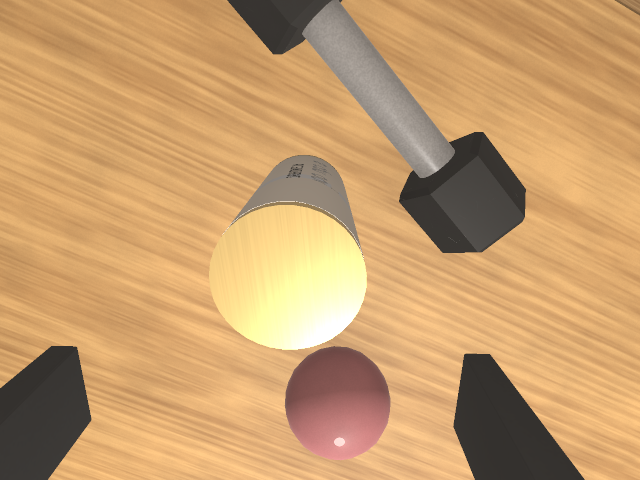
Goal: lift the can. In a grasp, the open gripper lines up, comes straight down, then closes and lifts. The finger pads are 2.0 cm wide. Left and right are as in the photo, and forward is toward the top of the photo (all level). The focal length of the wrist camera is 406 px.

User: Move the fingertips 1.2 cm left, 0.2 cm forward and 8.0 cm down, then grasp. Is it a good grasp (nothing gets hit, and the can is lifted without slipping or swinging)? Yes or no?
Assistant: Yes
